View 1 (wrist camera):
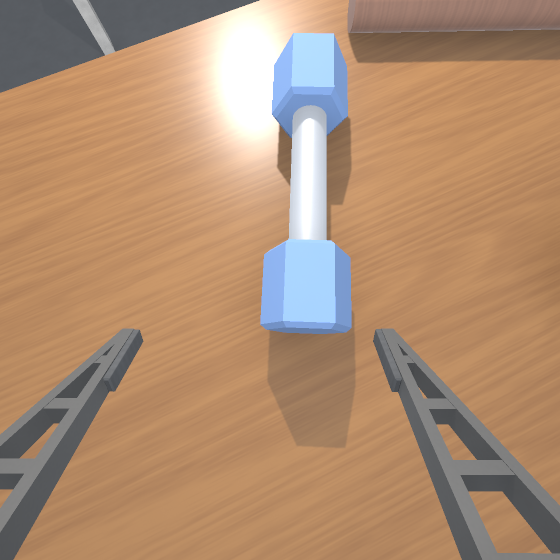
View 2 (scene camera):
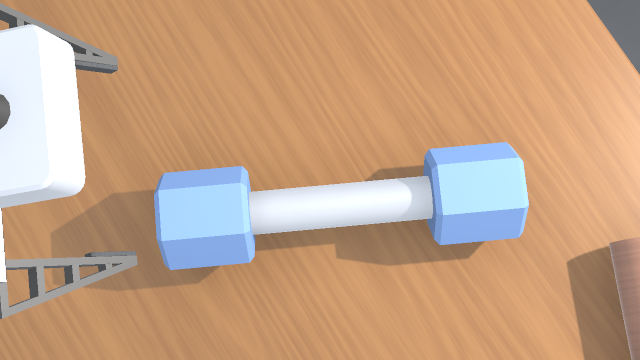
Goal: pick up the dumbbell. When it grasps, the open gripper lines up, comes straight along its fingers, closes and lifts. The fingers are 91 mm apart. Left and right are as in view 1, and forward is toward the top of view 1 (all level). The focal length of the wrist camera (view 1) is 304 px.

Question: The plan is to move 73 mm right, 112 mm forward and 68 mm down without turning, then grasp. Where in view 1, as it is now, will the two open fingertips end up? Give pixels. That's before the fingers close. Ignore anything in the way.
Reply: (307, 177) and (439, 176)

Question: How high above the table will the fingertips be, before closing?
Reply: 18 mm

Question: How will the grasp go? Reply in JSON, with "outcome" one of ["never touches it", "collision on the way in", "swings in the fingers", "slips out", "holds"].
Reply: {"outcome": "collision on the way in"}

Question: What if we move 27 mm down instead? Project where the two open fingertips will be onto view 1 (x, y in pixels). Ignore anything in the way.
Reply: (167, 338) and (357, 338)

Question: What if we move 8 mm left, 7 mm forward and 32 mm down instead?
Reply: (156, 324) and (337, 324)

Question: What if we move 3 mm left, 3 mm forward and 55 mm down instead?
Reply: (181, 335) and (340, 335)

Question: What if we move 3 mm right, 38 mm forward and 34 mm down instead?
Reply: (183, 266) and (355, 266)
